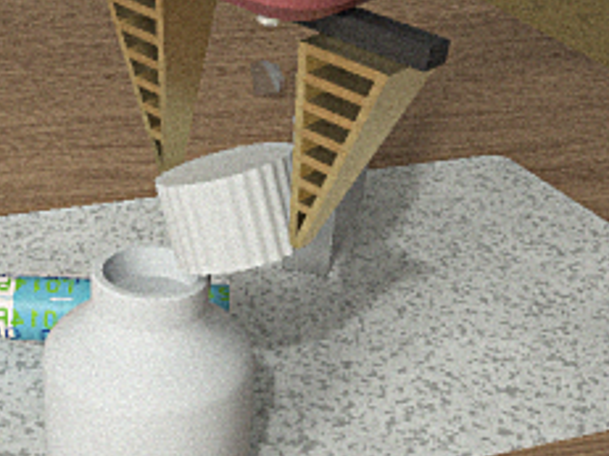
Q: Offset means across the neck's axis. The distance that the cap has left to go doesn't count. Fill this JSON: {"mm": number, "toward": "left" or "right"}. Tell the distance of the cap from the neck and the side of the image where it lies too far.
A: {"mm": 25.6, "toward": "right"}
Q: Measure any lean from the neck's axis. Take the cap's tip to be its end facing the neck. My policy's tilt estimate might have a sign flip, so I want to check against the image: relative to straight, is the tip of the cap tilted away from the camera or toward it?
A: The tip is tilted toward the camera.
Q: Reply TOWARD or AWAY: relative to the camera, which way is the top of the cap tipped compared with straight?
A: AWAY
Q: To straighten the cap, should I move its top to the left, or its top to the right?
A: Top to the right
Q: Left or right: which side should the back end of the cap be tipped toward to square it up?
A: Right
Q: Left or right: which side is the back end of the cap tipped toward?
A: Left
